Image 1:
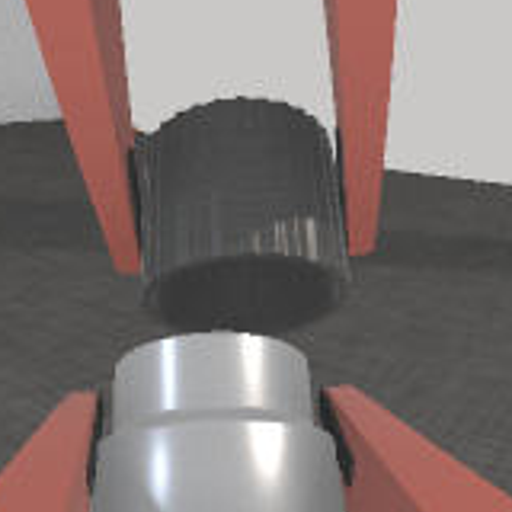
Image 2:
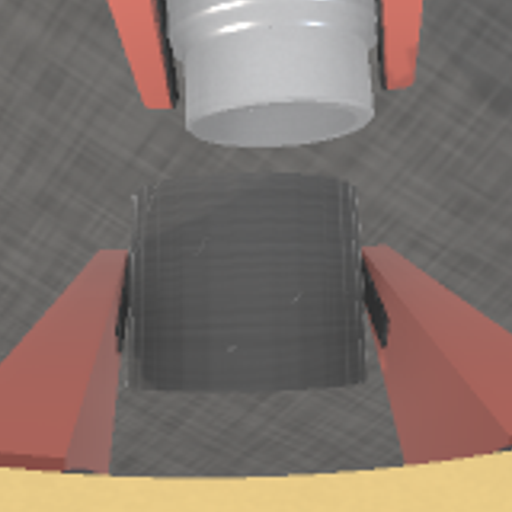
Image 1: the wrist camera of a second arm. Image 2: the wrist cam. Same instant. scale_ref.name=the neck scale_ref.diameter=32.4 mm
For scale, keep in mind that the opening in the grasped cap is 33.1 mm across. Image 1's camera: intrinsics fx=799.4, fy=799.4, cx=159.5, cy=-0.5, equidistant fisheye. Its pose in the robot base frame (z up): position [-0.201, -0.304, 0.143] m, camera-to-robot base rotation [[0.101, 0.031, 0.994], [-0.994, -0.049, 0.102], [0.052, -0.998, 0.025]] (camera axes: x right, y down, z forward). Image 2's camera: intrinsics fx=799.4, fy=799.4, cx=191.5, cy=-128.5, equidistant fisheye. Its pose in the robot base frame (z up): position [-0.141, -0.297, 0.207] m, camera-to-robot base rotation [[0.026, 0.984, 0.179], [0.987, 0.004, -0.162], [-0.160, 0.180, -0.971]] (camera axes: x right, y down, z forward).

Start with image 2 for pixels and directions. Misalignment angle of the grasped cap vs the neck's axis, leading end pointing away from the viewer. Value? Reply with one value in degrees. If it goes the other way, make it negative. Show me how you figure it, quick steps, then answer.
If it were straight, the grasped cap would be seen about 81° from end-on
It's seen about 78° from end-on
Its rear end leans 81 - 78 = 3° toward the viewer, so its leading end points away from the viewer
Answer: 3
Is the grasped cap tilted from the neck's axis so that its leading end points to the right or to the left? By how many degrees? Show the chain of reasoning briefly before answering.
Leading end at [244, 197]
30 mm back along its center line: [247, 375]
If it were straight, that would be at [251, 375]
The difference has a component of 3.9 px to the left
At about 6.41 px/mm, that's 3.9 / 6.41 = 0.6 mm
Its rear end leans asin(0.6 / 30) = 1° that way, so its leading end points to the right
Answer: right, 1°
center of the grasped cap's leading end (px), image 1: [245, 301]
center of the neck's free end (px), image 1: [211, 369]
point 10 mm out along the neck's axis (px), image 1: [209, 318]
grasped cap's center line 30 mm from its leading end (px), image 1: [239, 164]
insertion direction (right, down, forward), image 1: [0.00, 0.65, -0.76]
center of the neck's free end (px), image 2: [280, 126]
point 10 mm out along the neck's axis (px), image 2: [283, 183]
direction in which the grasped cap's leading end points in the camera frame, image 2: [0.00, -0.82, 0.57]
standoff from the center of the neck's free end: 12.3 mm
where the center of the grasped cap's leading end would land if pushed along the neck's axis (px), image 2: [241, 127]
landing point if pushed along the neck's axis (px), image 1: [250, 364]
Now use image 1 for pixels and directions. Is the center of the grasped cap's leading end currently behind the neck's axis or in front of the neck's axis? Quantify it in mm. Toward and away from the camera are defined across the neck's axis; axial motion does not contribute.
in front, 1.2 mm
